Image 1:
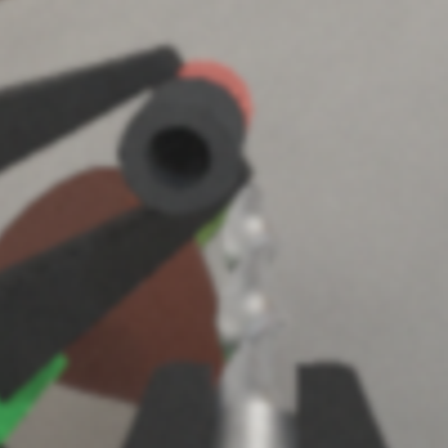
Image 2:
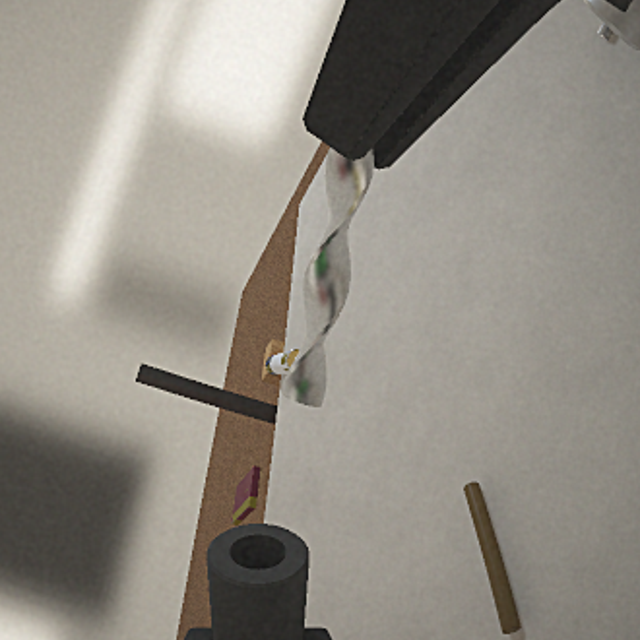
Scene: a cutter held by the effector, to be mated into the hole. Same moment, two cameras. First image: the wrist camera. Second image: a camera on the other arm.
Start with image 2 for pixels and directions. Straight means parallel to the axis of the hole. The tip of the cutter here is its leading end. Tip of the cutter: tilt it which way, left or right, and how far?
10° to the right
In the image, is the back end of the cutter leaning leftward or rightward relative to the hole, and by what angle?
Rightward, 10°
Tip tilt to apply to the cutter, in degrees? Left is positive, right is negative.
-10°
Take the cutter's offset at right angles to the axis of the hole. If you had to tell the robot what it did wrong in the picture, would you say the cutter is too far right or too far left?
I'd say it's too far right.
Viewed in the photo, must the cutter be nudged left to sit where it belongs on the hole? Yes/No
Yes
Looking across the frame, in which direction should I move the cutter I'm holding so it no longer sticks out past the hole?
To the left.
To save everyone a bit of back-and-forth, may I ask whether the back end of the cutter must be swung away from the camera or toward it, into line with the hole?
Away
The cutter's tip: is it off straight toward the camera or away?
Away, by 3°.
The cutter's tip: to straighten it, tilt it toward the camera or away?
Toward, by 3°.
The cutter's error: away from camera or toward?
Away from the camera.
